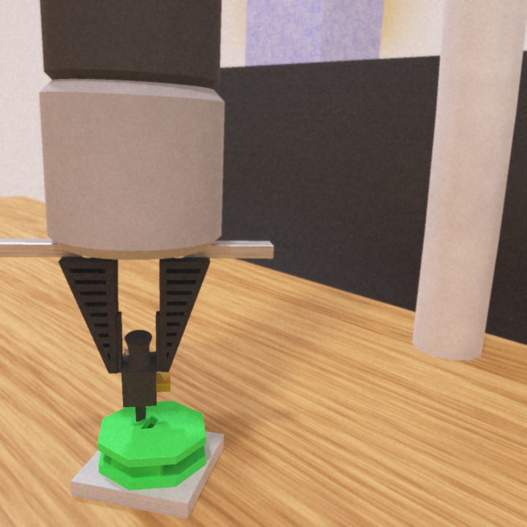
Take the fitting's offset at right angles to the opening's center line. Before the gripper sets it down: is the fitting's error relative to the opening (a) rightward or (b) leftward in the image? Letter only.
b

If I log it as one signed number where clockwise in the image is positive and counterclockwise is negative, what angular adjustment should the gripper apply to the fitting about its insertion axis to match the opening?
22°

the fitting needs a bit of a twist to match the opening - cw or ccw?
cw

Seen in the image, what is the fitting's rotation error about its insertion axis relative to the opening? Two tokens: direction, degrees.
anticlockwise 22

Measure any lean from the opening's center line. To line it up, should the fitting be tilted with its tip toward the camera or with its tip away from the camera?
Tilt it 13° with its tip toward the camera.

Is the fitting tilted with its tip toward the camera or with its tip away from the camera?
It's tilted 13° with its tip away from the camera.

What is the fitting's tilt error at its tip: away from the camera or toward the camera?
The tip is off by 13° away from the camera.

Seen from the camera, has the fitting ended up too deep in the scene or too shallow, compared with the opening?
Too deep

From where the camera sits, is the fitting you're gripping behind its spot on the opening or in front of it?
Behind
